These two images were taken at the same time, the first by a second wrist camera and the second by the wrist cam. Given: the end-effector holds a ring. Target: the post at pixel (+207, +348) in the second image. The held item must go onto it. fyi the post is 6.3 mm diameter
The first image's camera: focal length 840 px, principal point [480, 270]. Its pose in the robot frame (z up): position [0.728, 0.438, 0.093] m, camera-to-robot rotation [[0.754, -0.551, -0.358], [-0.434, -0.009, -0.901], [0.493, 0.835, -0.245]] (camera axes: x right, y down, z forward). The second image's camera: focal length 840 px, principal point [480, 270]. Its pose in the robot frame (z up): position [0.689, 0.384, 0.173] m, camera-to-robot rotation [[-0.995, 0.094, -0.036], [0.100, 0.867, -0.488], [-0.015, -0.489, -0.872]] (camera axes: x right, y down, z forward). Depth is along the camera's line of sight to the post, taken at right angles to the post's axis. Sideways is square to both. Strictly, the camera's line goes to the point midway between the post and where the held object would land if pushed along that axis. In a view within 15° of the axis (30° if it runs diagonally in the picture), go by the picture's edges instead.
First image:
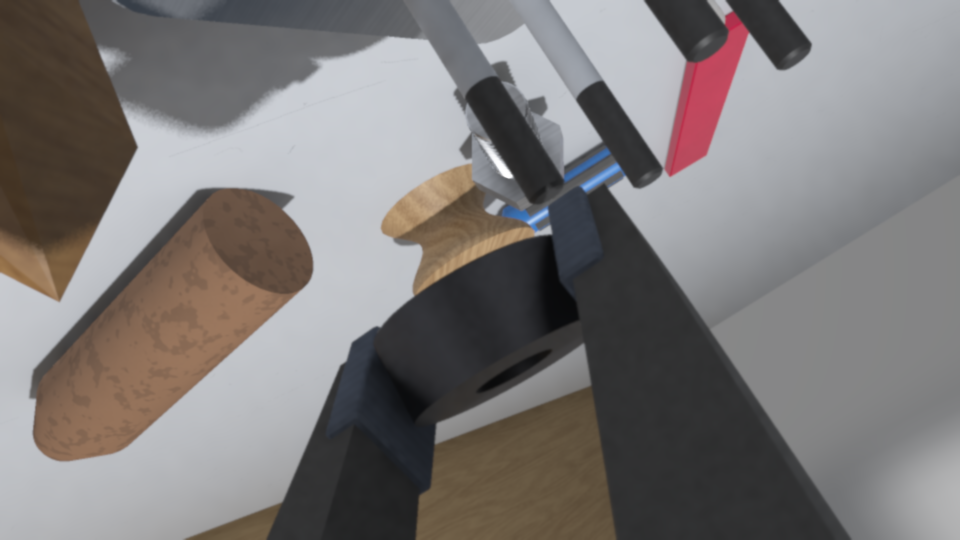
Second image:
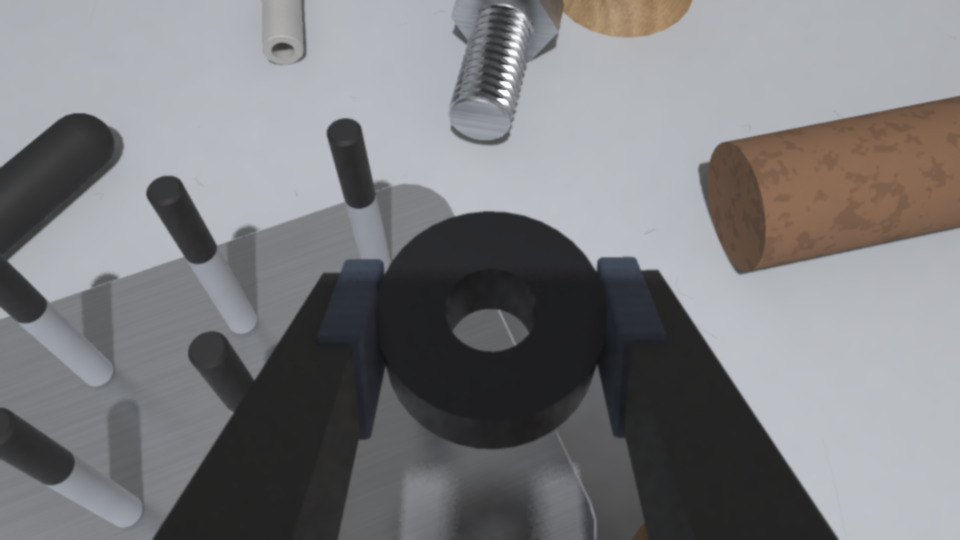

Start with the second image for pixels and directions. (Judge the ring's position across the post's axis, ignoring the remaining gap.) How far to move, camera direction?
21.1 mm away from the camera.
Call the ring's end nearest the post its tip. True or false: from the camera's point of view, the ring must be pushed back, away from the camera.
True
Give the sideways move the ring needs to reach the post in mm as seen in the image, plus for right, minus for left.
-37.4 mm
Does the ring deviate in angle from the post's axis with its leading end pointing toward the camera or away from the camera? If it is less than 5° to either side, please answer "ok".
ok
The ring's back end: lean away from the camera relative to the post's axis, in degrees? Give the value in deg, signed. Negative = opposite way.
-1.1
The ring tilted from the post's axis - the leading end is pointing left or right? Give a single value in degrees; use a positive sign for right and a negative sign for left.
-0.3
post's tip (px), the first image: [710, 49]
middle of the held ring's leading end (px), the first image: [470, 293]
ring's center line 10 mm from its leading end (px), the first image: [507, 358]
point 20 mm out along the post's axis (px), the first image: [802, 176]
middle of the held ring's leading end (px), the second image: [490, 346]
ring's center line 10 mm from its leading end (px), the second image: [491, 315]
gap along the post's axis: 0.0098 m
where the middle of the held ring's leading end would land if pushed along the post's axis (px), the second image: [490, 374]
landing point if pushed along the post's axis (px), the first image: [435, 233]
